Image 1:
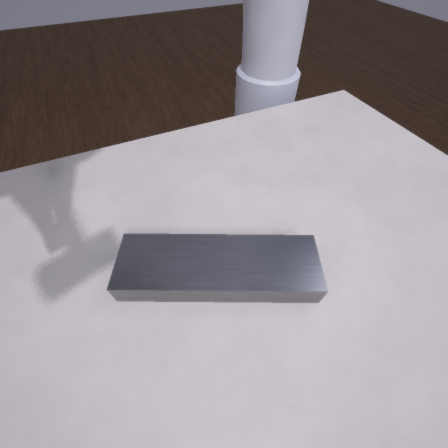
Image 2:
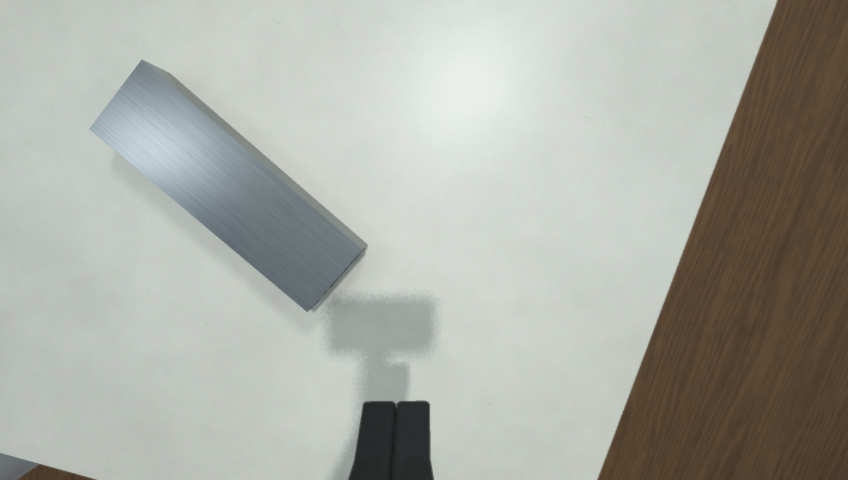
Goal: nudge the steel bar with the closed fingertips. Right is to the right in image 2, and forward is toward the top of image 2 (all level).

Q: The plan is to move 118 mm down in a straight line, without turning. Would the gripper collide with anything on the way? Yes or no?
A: Yes
